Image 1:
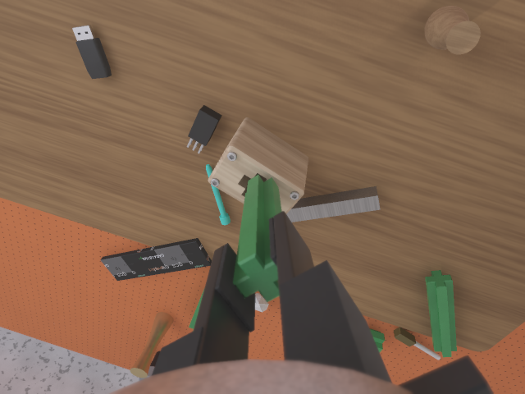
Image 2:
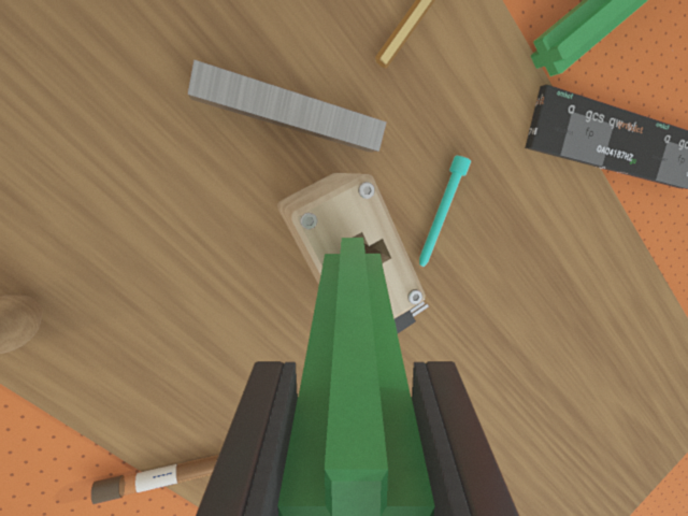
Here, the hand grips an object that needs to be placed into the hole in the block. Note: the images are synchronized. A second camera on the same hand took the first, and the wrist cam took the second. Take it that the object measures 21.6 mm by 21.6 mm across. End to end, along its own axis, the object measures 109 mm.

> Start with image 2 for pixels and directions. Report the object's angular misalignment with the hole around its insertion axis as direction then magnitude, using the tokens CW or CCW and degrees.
CW 25
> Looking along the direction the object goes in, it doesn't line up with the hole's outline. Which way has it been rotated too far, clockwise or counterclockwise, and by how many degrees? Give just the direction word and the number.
clockwise 25
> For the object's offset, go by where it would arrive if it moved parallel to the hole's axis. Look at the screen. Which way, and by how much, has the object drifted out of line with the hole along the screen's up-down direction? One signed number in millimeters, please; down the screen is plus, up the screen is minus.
-1 mm
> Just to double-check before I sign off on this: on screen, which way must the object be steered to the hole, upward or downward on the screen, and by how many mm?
Downward, 1 mm
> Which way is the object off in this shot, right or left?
It's off to the left.
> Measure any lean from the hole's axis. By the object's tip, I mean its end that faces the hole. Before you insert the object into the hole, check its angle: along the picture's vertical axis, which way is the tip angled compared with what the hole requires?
Up
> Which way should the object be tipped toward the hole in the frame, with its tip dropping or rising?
dropping
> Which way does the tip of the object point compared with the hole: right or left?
Right
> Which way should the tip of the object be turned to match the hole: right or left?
Left
